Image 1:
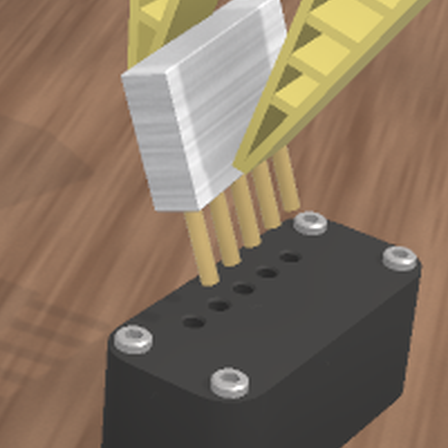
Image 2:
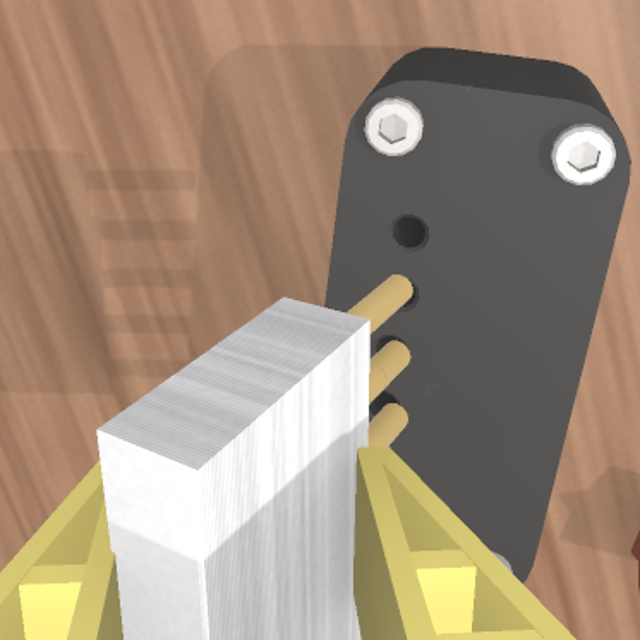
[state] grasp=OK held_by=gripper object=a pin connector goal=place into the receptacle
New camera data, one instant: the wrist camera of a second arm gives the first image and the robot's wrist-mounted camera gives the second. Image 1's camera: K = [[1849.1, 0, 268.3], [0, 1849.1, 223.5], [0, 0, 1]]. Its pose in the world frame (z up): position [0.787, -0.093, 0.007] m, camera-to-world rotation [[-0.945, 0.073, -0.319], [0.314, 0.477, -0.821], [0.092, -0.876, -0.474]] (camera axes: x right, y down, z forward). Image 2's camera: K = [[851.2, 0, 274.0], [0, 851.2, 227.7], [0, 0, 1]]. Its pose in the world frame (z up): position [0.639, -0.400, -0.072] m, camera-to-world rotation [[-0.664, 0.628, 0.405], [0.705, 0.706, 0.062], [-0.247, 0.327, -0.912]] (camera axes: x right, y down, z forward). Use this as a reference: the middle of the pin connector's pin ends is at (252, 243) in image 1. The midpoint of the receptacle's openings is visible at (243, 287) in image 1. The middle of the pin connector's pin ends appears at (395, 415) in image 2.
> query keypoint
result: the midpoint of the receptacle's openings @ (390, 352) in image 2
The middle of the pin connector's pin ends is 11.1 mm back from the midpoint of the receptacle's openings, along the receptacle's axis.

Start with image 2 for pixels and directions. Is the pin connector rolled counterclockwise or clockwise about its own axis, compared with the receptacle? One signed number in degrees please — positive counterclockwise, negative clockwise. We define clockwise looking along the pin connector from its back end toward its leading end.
+6
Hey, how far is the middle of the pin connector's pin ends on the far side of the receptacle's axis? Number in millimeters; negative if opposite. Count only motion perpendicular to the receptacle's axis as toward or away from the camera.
+1.7
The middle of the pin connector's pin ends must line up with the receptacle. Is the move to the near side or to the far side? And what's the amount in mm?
1.7 mm to the near side
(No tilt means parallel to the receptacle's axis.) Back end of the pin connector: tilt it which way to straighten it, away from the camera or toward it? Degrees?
Toward the camera, 5°
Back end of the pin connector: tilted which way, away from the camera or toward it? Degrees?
Away from the camera, 5°
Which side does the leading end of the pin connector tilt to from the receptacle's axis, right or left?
Right
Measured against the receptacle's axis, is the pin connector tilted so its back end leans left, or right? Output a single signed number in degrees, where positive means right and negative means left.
-18
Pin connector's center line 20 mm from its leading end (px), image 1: (228, 142)
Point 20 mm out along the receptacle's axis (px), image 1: (252, 192)
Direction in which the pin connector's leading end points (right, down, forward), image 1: [0.21, 0.91, 0.36]
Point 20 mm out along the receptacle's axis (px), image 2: (366, 440)
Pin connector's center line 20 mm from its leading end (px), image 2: (304, 517)
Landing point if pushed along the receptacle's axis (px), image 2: (405, 369)
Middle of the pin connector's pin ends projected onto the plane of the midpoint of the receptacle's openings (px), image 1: (247, 295)
